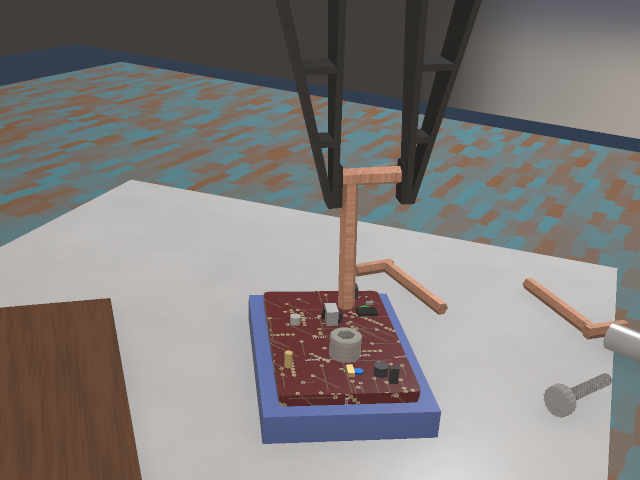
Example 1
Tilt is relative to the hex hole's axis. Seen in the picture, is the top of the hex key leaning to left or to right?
left

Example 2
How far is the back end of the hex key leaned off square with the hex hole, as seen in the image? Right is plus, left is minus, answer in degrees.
-2°

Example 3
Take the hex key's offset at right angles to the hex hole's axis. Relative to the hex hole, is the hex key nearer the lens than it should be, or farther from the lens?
Farther

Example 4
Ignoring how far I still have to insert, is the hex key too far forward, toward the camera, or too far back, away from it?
It's too far back.

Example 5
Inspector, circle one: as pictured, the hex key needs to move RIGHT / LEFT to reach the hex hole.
Right

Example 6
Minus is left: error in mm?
-1 mm
